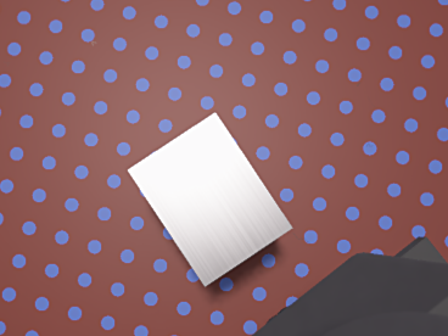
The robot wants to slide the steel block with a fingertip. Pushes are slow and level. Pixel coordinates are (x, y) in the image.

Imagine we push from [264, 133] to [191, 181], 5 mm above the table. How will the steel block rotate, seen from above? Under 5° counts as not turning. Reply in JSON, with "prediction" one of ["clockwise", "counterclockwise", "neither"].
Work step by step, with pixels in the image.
In the image, it goes mostly left.
The center of mass is at [210, 203].
The push's line passes above the center of mass.
Pushing left, above the center of mass, turns it counterclockwise.
Answer: {"prediction": "counterclockwise"}
